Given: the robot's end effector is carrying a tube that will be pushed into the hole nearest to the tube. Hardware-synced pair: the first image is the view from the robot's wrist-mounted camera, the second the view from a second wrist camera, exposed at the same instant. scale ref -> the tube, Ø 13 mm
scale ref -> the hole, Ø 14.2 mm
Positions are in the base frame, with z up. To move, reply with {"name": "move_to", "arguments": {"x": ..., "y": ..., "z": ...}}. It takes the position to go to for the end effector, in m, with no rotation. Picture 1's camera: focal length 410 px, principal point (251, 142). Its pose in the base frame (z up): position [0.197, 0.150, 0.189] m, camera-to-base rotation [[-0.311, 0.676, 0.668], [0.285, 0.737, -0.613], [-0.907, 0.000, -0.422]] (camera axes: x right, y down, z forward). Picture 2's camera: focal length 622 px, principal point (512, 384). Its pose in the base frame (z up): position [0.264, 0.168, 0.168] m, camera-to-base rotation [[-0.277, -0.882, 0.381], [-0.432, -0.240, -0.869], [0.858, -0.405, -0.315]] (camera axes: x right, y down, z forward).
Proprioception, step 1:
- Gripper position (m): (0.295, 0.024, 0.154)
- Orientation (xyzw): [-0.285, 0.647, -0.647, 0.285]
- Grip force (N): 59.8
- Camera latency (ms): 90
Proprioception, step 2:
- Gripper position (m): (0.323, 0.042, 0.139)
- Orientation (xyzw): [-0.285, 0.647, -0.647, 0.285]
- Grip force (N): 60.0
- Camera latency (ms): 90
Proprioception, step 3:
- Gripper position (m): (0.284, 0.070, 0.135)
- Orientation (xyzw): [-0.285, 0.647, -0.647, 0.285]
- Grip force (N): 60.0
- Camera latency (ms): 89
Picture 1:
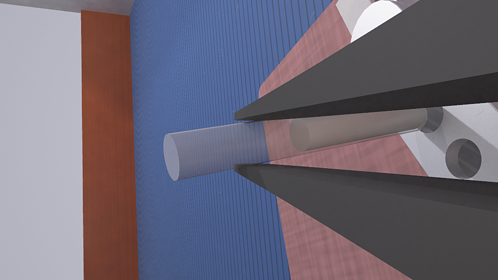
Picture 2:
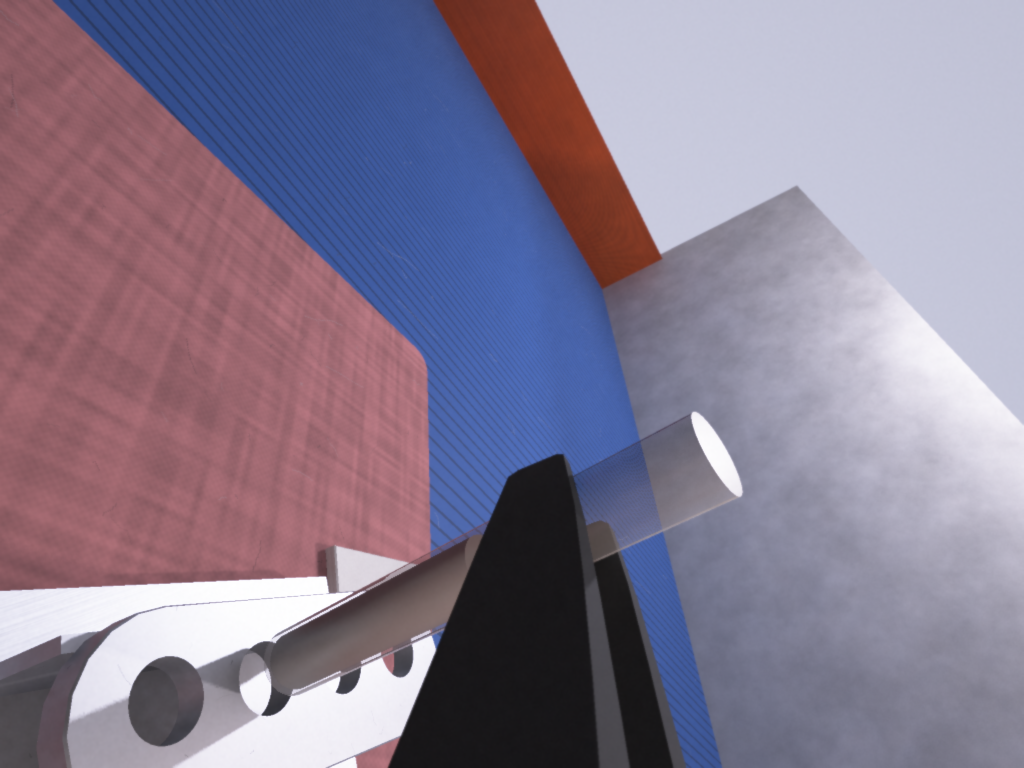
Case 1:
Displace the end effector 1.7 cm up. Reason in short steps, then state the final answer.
Now at (0.284, 0.070, 0.135)
Move by (0.000, 0.000, 0.017)
x: 0.284 + 0.000 = 0.284
y: 0.070 + 0.000 = 0.070
z: 0.135 + 0.017 = 0.152
Final answer: {"name": "move_to", "arguments": {"x": 0.284, "y": 0.070, "z": 0.152}}
